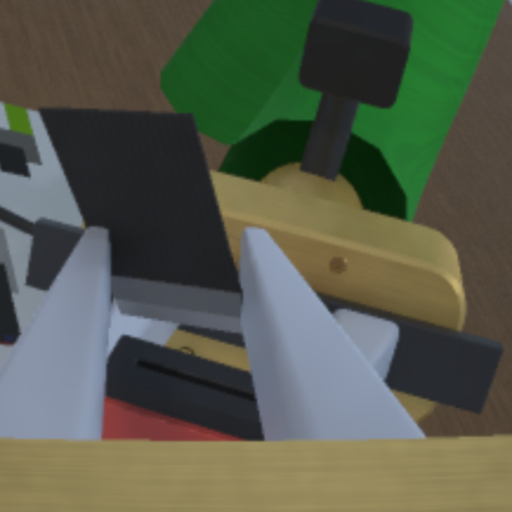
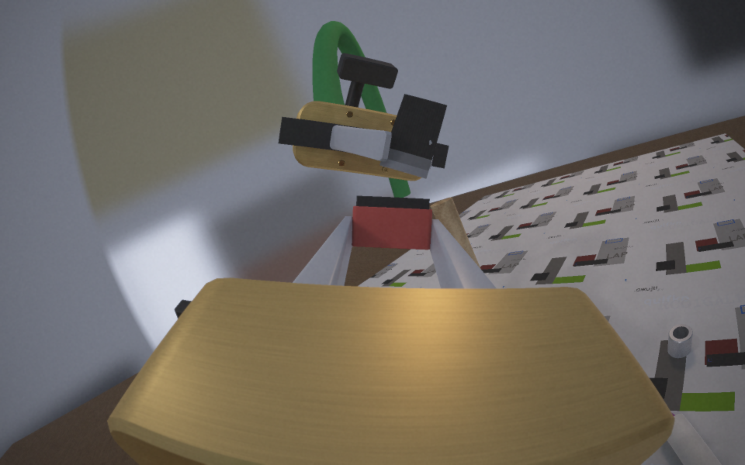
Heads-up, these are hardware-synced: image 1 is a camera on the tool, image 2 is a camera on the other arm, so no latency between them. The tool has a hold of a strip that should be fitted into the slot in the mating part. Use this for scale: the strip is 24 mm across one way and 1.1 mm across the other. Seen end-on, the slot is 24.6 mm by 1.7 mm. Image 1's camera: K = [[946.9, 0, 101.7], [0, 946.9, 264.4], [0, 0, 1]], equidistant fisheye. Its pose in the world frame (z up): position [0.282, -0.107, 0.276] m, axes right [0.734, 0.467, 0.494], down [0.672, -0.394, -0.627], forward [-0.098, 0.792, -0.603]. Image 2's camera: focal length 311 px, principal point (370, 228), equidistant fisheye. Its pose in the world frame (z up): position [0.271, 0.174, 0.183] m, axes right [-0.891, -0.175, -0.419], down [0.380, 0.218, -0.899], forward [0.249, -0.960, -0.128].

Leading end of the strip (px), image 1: (185, 321)
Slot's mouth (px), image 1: (201, 380)
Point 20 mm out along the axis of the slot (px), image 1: (216, 292)
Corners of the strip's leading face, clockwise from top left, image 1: (123, 309), (252, 329), (250, 335), (120, 314)
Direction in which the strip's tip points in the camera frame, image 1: [0.28, 0.69, 0.67]
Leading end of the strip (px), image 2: (402, 171)
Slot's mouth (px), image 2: (393, 197)
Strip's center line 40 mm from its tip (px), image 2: (423, 106)
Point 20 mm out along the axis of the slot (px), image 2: (394, 156)
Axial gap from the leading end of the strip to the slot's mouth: 12.9 mm
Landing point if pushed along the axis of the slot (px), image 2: (401, 197)
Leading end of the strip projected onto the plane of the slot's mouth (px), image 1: (176, 377)
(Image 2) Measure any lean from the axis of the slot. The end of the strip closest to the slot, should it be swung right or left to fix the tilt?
It should be swung right.
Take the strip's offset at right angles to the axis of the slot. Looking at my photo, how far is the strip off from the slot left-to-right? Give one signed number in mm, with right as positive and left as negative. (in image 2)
+4.3 mm
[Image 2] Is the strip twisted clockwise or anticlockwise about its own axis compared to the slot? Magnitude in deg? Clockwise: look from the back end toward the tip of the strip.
Clockwise, 4°
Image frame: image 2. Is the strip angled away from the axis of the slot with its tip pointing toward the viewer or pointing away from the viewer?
Toward
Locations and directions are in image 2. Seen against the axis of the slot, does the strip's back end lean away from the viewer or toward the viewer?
Away
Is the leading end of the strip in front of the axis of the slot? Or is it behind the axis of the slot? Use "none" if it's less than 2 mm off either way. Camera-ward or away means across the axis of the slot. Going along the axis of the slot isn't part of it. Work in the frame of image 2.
none
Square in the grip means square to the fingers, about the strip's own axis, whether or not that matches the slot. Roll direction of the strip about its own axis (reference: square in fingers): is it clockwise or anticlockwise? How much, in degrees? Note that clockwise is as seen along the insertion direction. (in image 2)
Clockwise, 23°
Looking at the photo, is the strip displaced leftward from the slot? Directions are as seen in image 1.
Yes
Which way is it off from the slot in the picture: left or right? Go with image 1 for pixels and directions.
Left
